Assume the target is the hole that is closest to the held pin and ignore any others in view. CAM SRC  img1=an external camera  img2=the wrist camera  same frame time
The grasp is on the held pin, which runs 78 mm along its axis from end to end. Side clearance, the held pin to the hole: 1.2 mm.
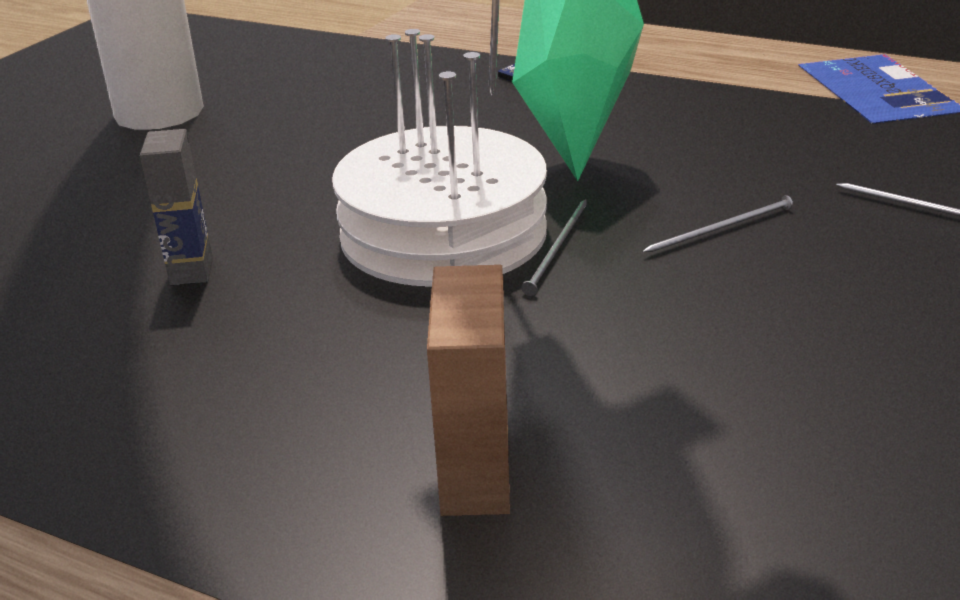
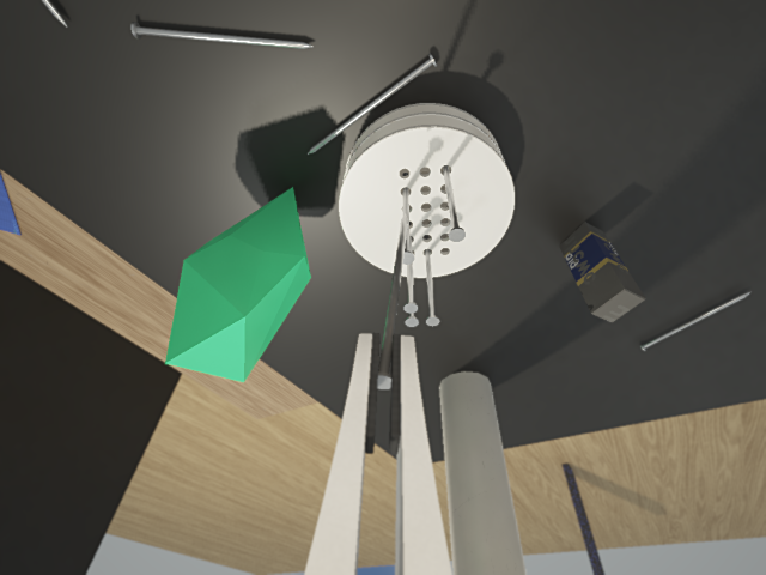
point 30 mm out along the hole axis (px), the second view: [404, 208]
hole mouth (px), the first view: [492, 181]

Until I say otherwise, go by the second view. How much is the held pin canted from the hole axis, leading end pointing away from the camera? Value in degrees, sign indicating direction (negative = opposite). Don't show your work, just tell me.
1

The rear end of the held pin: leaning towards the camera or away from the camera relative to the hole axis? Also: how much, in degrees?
1° towards
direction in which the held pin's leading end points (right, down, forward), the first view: [-0.04, 0.86, 0.51]
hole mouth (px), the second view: [404, 173]

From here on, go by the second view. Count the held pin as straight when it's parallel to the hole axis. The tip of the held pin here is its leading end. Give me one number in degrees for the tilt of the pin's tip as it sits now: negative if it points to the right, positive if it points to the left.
-5°

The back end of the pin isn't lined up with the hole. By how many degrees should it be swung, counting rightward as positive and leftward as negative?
+5°
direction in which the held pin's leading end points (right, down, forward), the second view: [0.12, -0.69, 0.72]
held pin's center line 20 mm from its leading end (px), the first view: [493, 45]
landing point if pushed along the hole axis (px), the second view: [405, 169]
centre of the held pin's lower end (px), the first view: [491, 95]
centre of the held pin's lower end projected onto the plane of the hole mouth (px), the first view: [494, 183]

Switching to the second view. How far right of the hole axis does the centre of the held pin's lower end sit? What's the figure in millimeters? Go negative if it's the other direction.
0

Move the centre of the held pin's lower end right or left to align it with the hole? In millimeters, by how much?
0 mm
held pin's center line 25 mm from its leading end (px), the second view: [400, 252]
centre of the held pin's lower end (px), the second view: [405, 214]

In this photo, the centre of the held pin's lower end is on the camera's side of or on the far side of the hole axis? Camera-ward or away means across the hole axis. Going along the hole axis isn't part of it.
camera's side
